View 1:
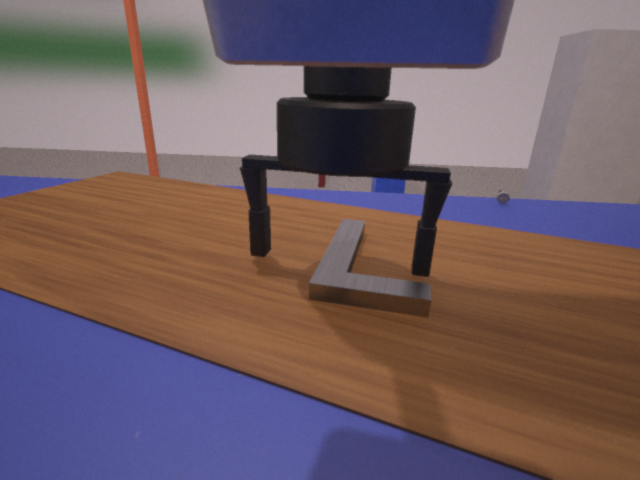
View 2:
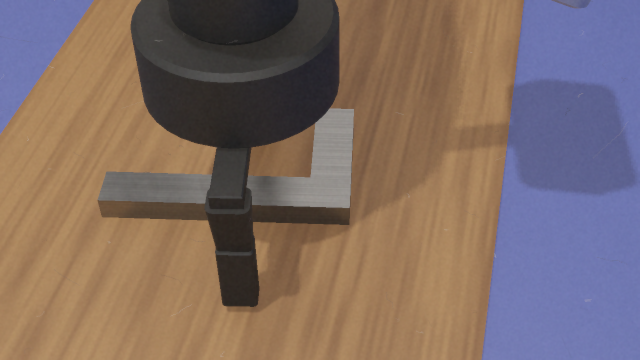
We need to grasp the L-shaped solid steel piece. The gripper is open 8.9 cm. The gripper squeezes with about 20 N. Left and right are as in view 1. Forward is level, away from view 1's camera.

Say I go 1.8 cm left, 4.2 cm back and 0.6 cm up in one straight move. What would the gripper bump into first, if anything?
The L-shaped solid steel piece
